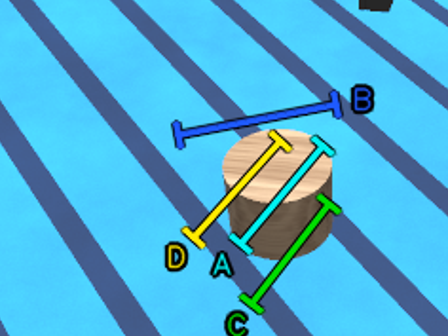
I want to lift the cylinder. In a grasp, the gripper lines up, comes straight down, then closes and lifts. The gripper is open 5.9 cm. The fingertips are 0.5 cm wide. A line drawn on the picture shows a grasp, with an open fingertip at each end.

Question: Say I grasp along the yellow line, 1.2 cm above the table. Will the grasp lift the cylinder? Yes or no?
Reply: No
